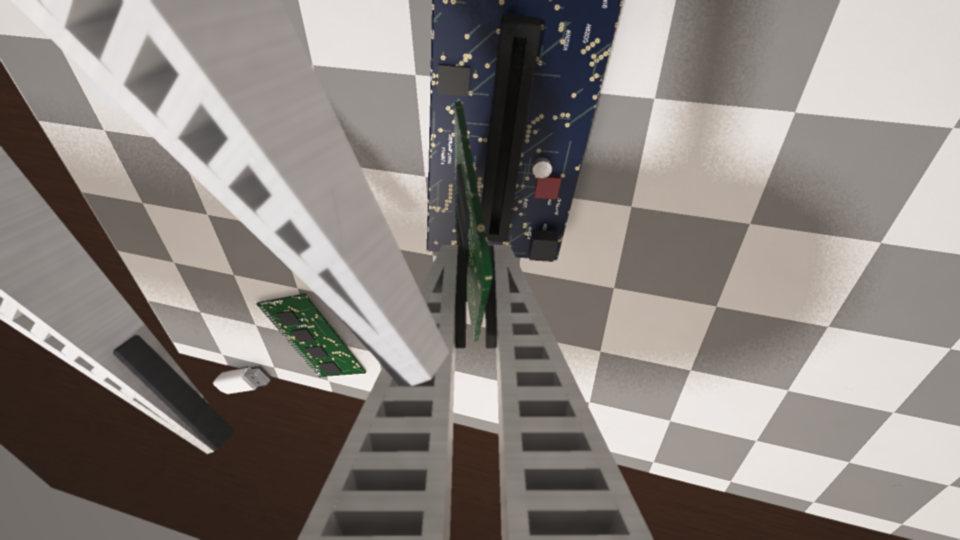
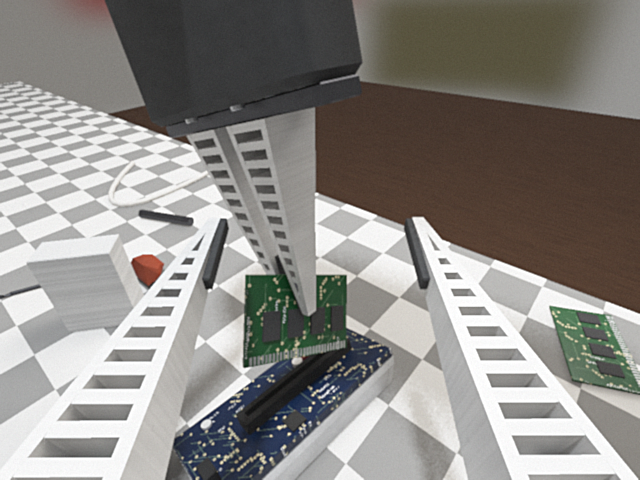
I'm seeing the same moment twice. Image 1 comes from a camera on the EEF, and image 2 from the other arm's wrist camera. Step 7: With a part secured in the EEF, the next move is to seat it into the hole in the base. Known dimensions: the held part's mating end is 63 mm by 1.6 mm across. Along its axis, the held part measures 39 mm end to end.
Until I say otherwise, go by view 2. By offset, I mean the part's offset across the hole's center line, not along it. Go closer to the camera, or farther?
Farther.

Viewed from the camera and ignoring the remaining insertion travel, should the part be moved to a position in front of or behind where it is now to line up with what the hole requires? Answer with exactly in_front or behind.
behind

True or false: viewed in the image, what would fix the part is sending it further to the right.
False

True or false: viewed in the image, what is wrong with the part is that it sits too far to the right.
True

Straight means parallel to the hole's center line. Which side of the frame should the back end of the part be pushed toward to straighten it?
Left

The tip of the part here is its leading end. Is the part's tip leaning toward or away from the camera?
It's leaning toward the camera.

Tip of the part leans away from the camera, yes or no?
No

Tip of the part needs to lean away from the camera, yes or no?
Yes
